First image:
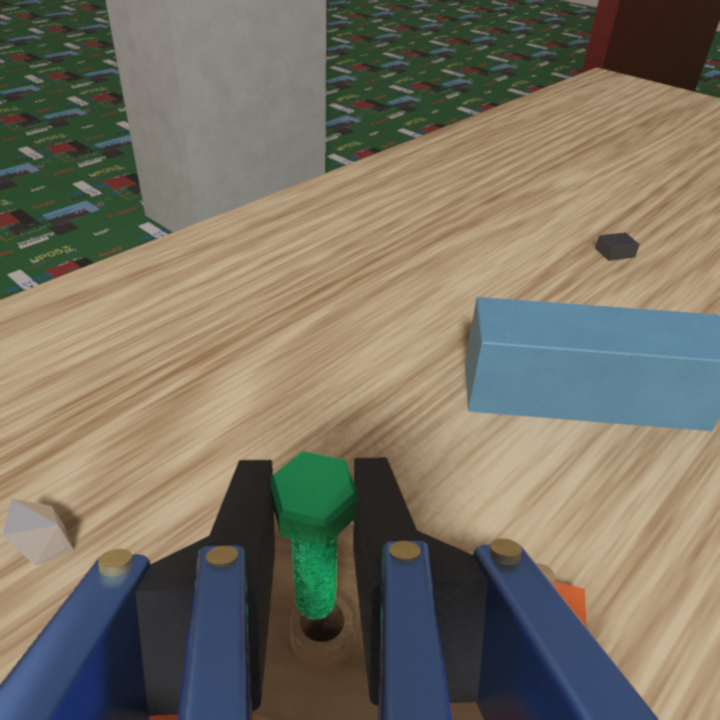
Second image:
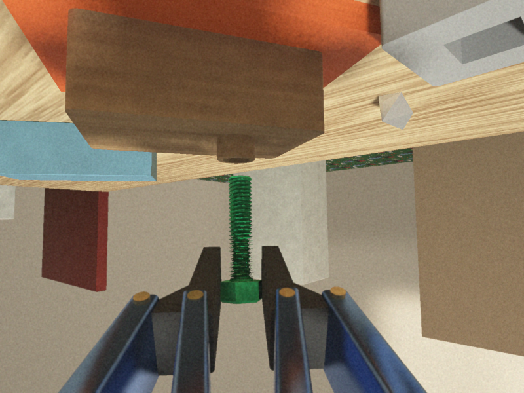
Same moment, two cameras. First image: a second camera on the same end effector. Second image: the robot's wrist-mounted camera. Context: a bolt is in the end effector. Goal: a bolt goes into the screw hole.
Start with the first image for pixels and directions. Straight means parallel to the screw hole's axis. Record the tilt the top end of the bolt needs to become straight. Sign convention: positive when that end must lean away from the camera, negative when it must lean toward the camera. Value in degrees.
6°
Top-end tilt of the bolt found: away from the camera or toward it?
The top end is tilted 6° toward the camera.
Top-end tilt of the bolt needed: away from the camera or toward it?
The top end needs tilting 6° away from the camera.
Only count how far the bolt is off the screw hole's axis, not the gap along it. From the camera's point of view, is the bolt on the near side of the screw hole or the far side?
The far side.
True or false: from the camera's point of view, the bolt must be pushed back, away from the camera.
False
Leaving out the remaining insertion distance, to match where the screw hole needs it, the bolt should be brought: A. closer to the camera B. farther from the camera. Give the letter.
A
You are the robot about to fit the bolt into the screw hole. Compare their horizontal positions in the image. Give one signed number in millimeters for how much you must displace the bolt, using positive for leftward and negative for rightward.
-1.6 mm
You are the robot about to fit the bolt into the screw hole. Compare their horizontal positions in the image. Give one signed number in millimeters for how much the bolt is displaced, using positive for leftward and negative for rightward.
+1.6 mm
